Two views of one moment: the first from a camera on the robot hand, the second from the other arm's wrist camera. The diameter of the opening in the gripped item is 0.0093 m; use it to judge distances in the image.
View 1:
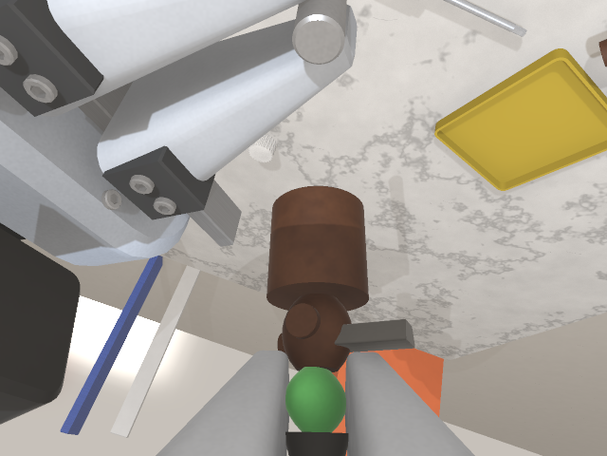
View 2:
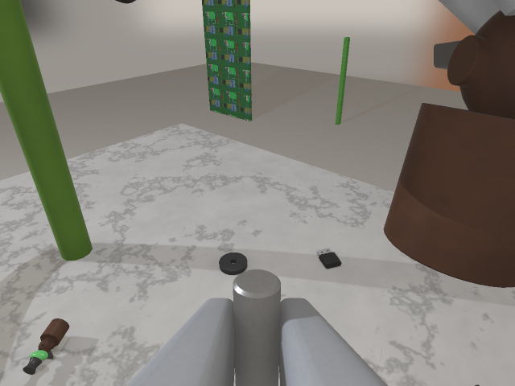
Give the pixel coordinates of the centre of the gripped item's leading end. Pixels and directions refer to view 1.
(317, 210)
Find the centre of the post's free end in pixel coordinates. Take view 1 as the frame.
(318, 42)
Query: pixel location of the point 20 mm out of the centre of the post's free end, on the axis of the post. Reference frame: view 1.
(308, 120)
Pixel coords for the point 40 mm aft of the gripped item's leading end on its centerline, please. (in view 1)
(317, 422)
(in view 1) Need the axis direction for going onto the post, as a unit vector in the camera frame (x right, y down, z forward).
[0.09, -0.80, 0.59]
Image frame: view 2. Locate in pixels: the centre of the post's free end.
(256, 280)
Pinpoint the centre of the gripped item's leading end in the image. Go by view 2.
(450, 249)
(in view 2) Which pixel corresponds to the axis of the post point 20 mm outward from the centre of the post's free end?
(256, 176)
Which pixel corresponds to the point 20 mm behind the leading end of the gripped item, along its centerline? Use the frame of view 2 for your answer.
(502, 110)
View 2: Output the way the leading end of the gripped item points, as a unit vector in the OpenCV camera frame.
[-0.16, 0.94, 0.32]
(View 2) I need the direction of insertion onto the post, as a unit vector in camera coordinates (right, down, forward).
[0.00, 0.95, 0.32]
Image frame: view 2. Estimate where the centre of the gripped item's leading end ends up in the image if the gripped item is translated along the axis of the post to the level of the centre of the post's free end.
(436, 318)
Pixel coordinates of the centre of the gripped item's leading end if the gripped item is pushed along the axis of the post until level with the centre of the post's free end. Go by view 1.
(321, 167)
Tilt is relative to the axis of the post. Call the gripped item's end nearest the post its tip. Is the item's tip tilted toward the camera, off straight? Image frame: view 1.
Yes.
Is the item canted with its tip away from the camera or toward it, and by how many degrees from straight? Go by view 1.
Tip toward the camera, 8°
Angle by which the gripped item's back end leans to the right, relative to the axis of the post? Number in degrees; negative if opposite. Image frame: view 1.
4
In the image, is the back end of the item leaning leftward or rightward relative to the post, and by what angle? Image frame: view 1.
Rightward, 4°
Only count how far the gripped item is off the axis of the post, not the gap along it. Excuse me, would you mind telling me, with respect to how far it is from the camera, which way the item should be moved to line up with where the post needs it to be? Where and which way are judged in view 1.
Nearer the camera
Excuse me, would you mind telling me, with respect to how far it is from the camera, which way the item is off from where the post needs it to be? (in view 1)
Too far from the camera
